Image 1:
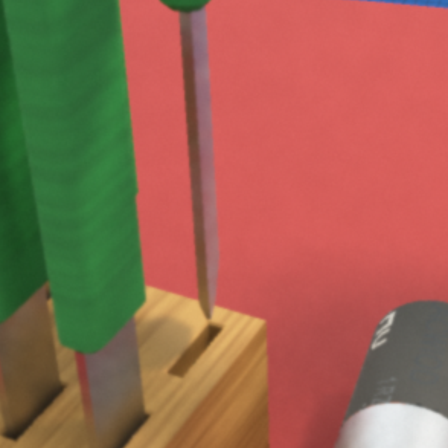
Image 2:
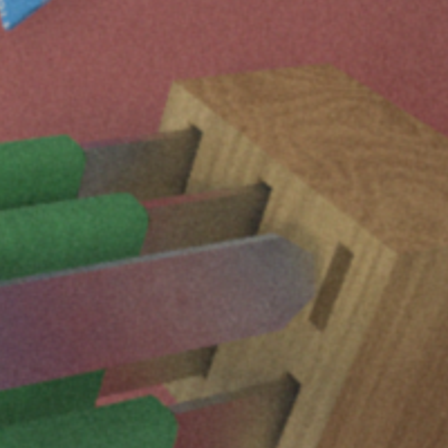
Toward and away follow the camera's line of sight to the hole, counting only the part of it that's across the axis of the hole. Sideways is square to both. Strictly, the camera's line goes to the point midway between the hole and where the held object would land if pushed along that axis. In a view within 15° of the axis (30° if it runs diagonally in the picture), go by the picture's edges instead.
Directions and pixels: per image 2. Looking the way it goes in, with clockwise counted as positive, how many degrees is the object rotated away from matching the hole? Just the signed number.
-21
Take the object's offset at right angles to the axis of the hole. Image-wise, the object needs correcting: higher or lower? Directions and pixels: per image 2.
Lower
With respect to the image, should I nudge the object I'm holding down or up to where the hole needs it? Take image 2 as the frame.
down
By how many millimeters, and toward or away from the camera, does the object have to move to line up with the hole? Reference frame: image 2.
5 mm away from the camera.
